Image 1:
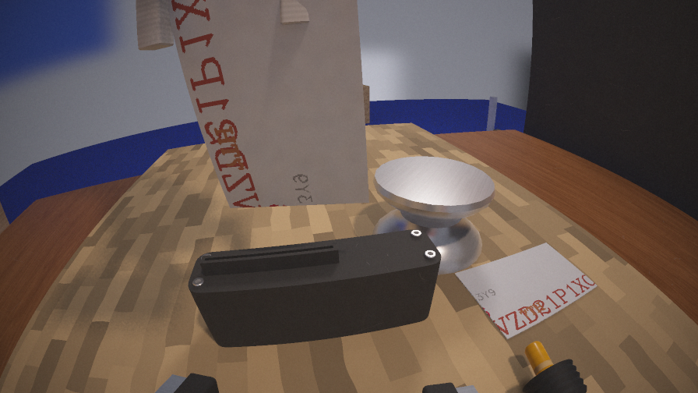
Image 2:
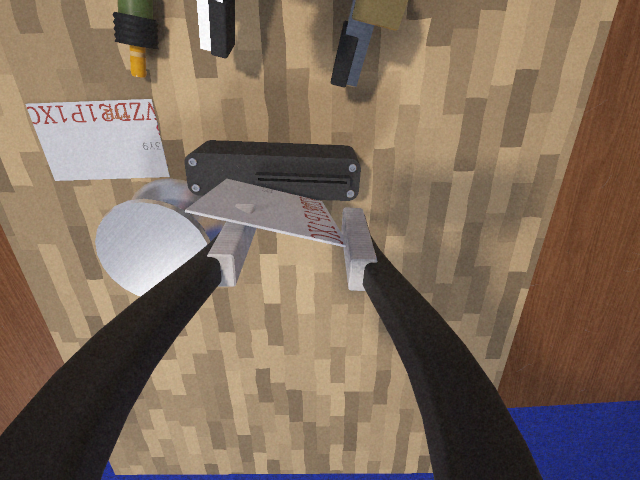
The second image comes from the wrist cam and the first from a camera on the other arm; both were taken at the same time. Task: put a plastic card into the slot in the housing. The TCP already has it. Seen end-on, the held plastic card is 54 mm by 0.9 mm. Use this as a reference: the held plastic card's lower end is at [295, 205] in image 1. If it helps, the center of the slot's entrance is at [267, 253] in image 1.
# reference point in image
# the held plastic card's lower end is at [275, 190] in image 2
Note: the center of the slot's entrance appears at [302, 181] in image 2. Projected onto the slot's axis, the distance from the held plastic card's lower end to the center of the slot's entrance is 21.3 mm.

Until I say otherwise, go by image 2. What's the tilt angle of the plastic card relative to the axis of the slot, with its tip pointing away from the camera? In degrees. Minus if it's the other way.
12

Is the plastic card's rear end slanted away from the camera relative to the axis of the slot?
No

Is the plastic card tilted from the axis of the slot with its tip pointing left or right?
Left

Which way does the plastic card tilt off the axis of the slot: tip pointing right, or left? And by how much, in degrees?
Left, 3°

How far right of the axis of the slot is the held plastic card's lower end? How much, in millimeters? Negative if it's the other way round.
-14.1

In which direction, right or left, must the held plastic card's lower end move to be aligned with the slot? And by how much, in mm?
Right, 14.1 mm

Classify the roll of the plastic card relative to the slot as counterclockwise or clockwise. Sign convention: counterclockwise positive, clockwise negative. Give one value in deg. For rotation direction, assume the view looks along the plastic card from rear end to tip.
-13

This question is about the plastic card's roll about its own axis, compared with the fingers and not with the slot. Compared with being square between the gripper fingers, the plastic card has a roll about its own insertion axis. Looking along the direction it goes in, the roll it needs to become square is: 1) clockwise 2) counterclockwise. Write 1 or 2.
2
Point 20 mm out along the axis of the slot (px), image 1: [258, 211]
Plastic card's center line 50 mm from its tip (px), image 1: [266, 71]
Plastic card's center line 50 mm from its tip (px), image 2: [272, 208]
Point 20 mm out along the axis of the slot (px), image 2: [301, 192]
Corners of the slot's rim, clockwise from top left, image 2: [258, 178], [346, 181], [345, 183], [259, 180]
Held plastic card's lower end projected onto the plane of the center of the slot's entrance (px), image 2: [279, 179]
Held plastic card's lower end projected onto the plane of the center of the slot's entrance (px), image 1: [301, 251]

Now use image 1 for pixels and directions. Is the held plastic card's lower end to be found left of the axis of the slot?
No

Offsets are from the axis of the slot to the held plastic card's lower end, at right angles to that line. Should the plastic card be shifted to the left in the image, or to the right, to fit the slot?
It should be shifted to the left.
